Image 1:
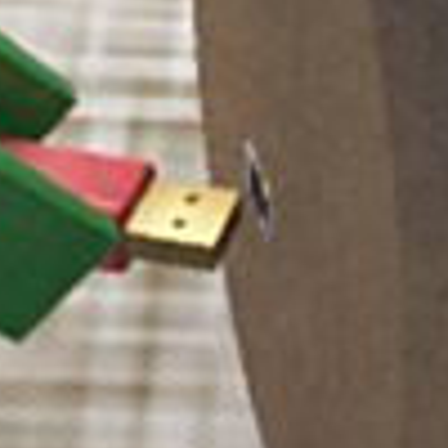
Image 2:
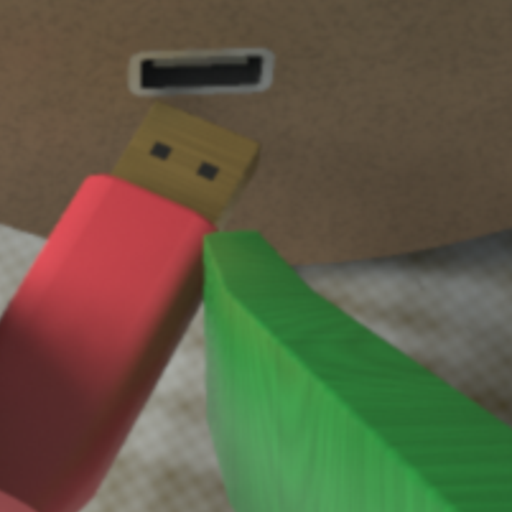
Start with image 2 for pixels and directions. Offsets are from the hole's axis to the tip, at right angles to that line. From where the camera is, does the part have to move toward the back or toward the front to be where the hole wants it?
front

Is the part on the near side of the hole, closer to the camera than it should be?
No

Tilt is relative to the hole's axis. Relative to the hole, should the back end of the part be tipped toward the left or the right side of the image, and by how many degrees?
Toward the right side, 30 degrees
